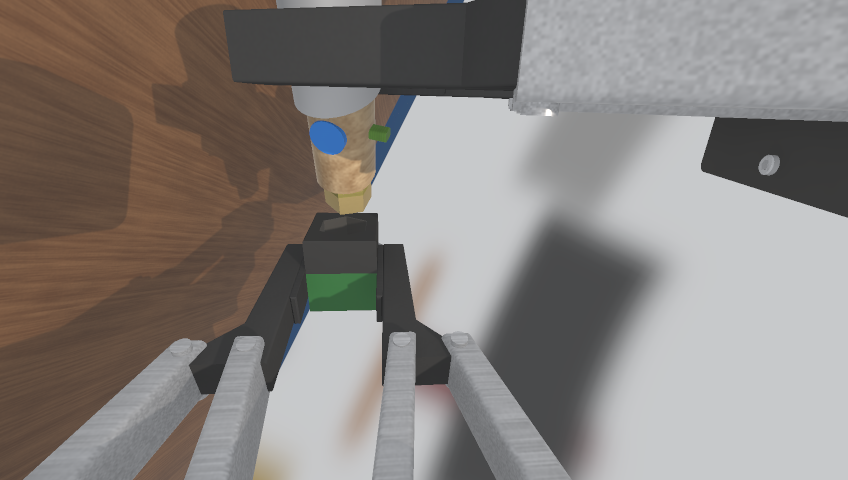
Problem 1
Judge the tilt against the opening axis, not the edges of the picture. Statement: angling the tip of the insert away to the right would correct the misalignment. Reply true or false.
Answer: false
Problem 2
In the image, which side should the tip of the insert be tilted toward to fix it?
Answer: Left
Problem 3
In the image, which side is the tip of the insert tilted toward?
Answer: Right
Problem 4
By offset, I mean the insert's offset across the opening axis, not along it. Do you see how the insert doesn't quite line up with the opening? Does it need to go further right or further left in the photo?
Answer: It needs to go further left.
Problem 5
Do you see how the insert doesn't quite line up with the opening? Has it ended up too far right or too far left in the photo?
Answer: It's ended up too far right.
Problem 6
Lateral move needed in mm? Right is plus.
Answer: -2.2 mm
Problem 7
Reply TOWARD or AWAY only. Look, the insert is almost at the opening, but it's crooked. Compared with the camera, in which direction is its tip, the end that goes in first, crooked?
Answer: AWAY
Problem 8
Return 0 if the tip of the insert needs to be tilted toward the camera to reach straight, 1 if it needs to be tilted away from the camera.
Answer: 0
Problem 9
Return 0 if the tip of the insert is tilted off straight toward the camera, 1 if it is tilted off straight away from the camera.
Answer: 1
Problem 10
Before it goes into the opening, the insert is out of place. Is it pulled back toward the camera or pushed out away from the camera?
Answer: Pulled back
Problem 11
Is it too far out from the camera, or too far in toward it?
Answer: Too far in toward the camera, 4.0 mm.
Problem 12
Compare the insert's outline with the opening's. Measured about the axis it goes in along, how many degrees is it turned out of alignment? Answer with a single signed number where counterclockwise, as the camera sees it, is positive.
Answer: -17.5 degrees
